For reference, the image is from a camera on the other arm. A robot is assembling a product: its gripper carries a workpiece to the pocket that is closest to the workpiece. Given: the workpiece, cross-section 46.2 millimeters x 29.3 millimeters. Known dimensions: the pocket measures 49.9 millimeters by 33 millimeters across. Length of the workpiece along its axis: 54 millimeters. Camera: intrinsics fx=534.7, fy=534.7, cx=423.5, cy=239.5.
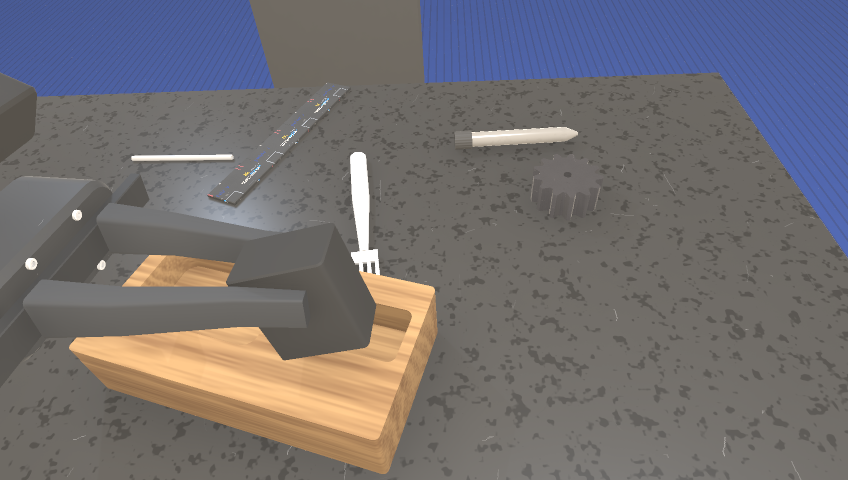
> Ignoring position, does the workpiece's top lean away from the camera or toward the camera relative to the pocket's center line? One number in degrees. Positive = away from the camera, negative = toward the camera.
12
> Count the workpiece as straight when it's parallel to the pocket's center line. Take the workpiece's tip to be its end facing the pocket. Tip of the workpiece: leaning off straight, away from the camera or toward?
Toward
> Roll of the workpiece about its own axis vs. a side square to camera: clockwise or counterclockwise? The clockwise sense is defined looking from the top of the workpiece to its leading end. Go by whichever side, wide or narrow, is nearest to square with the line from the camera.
Clockwise
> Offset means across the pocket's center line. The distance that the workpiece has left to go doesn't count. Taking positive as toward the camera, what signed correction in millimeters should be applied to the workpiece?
-8.1 mm
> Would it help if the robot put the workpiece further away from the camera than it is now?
Yes
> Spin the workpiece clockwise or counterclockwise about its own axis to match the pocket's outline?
Clockwise
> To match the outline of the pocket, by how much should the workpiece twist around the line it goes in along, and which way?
Clockwise, 15°.
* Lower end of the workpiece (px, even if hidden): (330, 331)
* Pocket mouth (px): (359, 326)
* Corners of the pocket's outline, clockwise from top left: (330, 292), (414, 311), (393, 364), (303, 340)
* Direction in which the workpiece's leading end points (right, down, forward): [0.30, 0.75, 0.59]
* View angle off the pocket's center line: 36°
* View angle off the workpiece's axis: 49°
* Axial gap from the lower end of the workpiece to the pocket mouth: 13.9 mm
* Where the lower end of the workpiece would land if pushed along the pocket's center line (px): (335, 347)
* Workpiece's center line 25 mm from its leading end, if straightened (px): (320, 301)
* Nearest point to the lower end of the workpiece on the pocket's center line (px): (356, 310)
